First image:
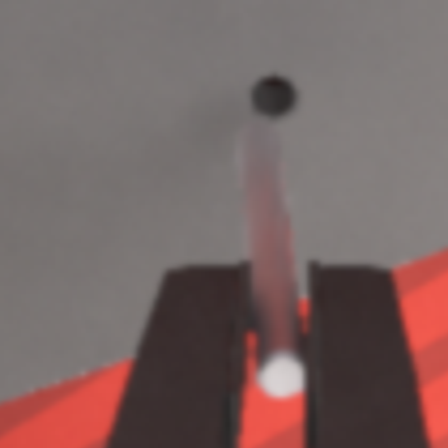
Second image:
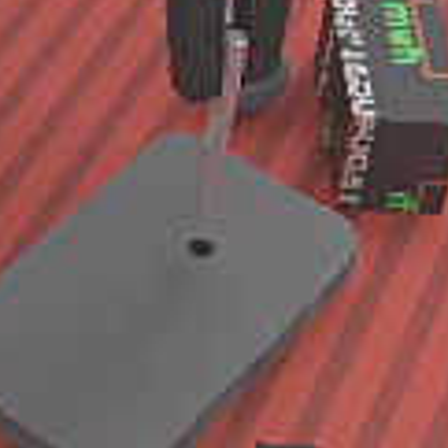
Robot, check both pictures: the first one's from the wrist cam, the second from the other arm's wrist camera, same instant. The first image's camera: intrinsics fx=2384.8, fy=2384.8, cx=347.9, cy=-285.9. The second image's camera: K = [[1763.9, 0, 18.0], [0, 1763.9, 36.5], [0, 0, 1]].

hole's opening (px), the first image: [273, 98]
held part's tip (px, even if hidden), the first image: [257, 138]
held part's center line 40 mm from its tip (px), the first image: [282, 372]
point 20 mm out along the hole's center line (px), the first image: [267, 203]
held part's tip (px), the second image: [199, 218]
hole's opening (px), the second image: [201, 246]
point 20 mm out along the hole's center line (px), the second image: [212, 167]
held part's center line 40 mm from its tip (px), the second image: [236, 39]
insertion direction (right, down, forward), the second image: [-0.03, 0.76, 0.65]
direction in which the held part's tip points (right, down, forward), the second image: [-0.09, 0.80, 0.60]
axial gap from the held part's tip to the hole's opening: 8 mm
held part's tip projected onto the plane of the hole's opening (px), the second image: [195, 248]
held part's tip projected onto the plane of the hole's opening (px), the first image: [260, 99]

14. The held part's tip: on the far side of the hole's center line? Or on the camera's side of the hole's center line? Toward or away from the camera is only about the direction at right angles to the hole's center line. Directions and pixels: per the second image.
camera's side

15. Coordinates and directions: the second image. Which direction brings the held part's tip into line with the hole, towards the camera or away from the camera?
away

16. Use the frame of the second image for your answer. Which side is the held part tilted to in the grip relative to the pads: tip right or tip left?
left

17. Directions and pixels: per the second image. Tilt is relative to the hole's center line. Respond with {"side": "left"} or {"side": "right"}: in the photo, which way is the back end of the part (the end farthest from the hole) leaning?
{"side": "right"}

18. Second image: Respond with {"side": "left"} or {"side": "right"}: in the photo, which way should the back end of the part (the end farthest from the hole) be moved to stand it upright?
{"side": "left"}

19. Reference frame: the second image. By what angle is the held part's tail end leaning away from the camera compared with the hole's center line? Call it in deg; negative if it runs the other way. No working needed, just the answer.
4

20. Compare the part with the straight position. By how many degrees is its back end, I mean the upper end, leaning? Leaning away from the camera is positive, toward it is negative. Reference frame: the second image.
+4°
